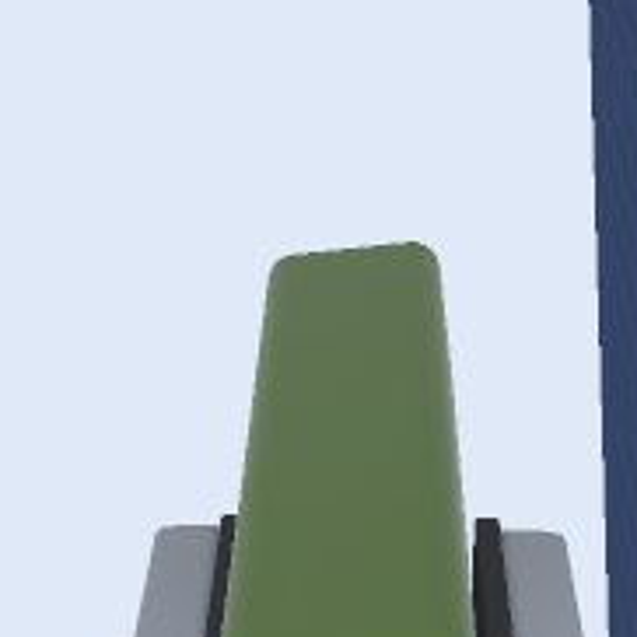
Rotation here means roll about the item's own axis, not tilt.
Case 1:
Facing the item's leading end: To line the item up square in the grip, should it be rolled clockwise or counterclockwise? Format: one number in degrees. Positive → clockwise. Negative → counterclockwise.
-7

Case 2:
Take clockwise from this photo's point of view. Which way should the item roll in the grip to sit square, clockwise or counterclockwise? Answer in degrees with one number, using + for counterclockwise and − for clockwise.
-7

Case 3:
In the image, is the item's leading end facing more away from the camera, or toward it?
away
